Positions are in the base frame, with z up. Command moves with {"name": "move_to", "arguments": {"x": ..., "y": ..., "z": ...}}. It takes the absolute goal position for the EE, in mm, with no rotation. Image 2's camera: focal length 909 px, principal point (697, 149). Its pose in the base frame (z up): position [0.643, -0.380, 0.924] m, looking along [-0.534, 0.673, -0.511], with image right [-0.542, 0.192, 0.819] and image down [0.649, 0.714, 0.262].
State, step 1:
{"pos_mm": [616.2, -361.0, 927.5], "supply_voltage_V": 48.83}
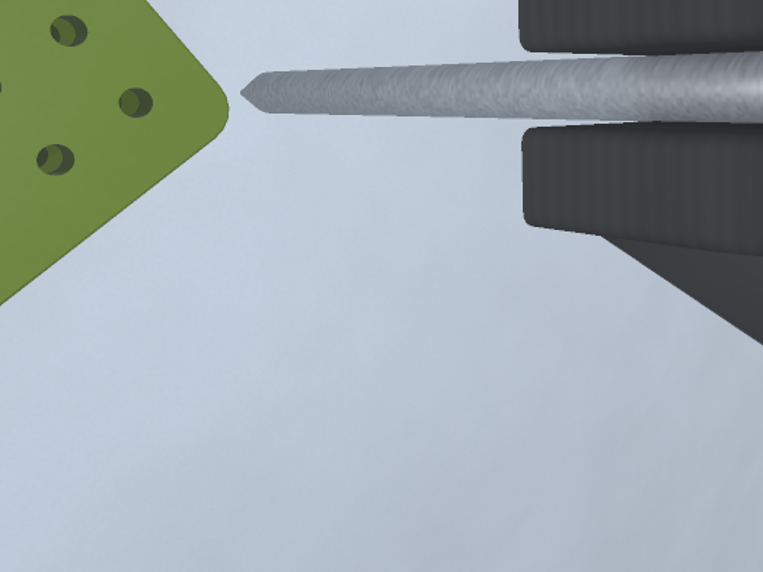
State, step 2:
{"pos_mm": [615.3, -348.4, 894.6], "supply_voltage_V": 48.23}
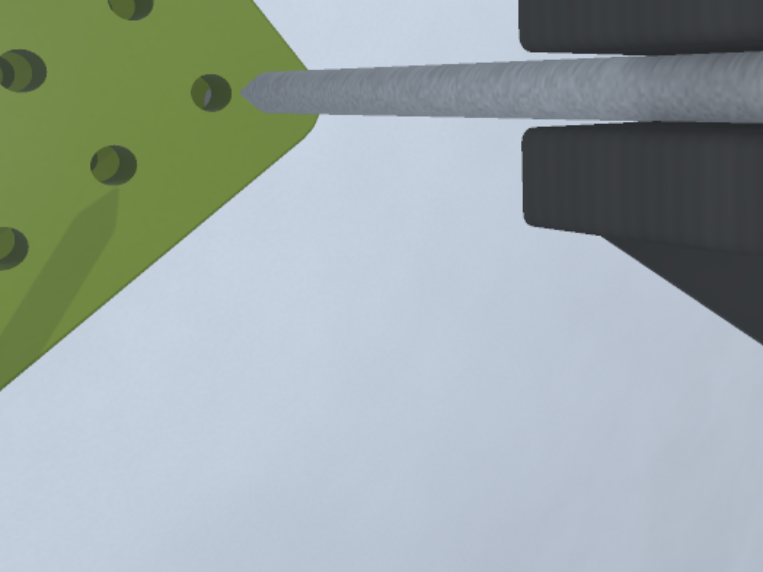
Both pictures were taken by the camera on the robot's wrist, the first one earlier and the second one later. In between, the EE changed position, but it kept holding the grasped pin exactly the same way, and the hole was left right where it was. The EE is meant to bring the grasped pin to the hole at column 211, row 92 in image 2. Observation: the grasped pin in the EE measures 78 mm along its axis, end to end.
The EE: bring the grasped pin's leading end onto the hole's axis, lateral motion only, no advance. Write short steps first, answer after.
Now at [615.3, -348.4, 894.6]
Move by [-2.1, 1.5, 0.5]
x: 615.3 - 2.1 = 613.2
y: -348.4 + 1.5 = -346.9
z: 894.6 + 0.5 = 895.1
=> {"name": "move_to", "arguments": {"x": 613.2, "y": -346.9, "z": 895.1}}
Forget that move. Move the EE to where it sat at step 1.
{"name": "move_to", "arguments": {"x": 616.2, "y": -361.0, "z": 927.5}}
